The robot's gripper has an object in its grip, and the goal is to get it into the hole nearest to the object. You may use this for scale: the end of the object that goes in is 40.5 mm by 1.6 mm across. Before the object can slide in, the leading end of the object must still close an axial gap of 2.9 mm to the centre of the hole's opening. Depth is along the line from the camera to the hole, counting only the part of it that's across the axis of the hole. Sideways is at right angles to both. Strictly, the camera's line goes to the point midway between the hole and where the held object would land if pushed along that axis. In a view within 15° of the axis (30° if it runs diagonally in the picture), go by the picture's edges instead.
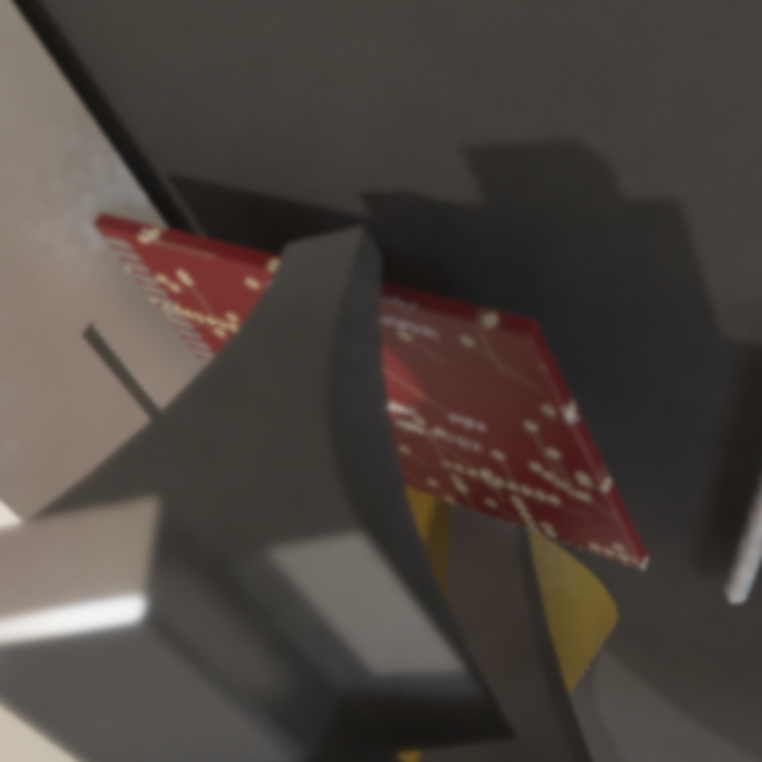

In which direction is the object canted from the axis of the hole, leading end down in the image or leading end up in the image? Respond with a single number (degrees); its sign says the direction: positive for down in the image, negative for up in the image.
0
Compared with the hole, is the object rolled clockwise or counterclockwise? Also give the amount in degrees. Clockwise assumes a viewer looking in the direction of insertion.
counterclockwise, 1 degree
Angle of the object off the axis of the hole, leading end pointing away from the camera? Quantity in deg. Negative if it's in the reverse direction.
0
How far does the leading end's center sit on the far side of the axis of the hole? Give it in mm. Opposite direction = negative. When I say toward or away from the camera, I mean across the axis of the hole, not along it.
-7.2
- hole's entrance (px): (172, 433)
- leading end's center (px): (185, 332)
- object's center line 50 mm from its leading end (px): (587, 456)
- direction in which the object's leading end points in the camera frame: [-0.81, -0.13, 0.57]
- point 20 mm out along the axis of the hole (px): (307, 483)
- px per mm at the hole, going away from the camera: 5.7
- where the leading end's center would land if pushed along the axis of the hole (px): (166, 326)
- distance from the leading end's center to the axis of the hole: 13.1 mm
